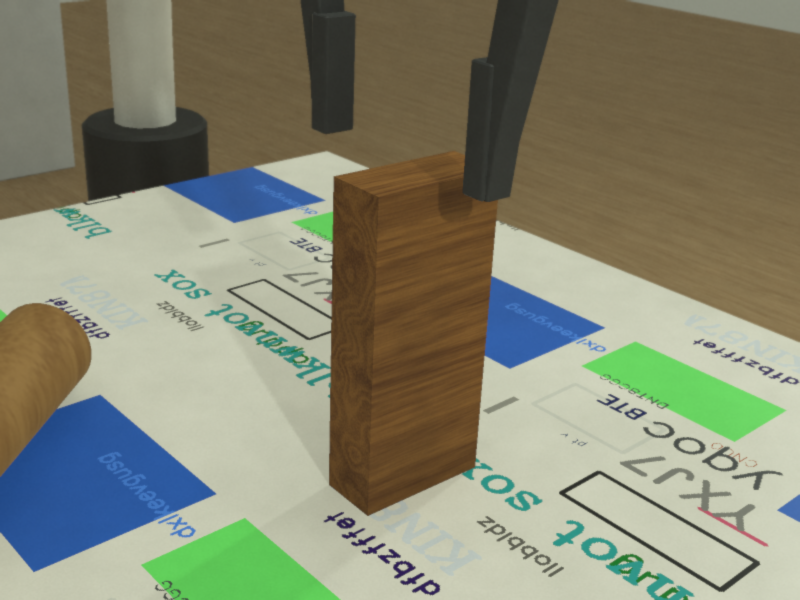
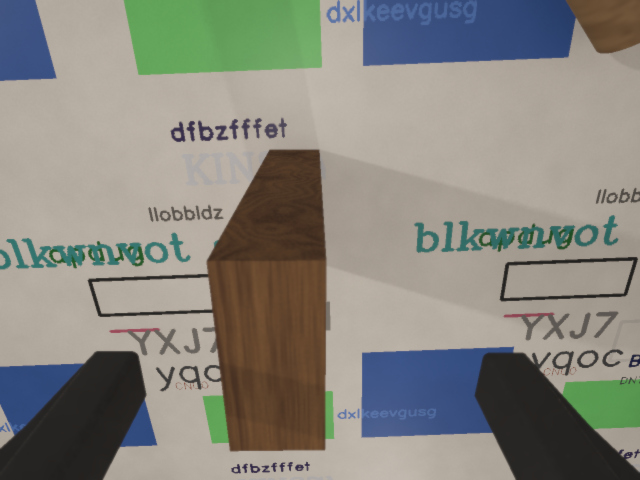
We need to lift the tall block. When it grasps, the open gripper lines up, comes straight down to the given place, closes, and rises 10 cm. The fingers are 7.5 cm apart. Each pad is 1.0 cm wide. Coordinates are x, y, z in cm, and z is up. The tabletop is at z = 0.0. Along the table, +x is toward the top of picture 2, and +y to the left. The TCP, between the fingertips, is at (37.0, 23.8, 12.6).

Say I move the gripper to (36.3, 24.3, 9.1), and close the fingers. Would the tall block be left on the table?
No.

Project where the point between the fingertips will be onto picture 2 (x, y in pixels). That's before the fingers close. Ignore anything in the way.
(299, 315)

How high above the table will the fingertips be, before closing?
9.1 cm
